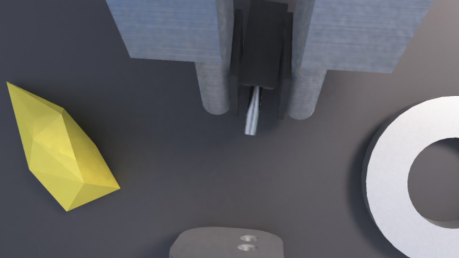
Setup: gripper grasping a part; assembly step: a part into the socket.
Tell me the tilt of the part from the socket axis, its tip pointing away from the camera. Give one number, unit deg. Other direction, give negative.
0
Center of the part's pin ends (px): x=249, y=132
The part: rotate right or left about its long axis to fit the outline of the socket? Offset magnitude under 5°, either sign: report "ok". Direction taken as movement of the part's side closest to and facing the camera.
ok
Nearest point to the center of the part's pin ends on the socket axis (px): x=255, y=133
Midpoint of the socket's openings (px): x=248, y=242
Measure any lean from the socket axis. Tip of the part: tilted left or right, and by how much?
Left by 5°
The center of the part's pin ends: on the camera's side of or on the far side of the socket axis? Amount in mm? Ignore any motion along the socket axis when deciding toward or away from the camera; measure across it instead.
0.1 mm to the camera's side
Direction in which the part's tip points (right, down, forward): [-0.15, 0.99, 0.06]
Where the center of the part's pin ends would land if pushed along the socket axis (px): x=243, y=242
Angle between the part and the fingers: 64°
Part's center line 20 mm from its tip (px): x=261, y=56
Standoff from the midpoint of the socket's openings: 28.9 mm
